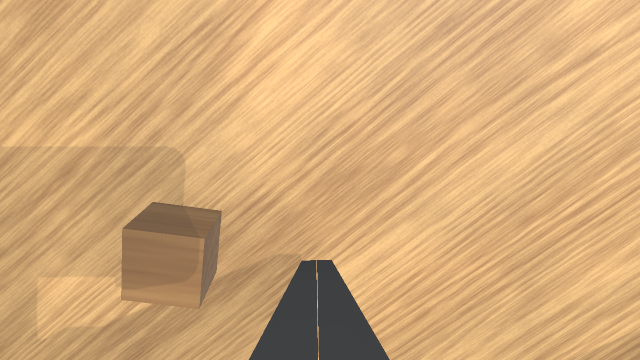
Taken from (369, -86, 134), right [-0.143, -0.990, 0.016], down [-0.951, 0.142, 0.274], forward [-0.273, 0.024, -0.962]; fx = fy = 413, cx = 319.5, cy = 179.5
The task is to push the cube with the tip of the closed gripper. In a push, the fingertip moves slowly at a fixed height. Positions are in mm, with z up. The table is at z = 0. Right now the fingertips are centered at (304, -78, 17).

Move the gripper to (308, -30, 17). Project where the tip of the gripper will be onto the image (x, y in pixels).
(165, 287)

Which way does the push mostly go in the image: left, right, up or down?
left

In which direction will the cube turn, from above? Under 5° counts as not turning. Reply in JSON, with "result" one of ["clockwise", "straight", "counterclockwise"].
{"result": "clockwise"}

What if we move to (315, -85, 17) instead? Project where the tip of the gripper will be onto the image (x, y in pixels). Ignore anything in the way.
(334, 245)
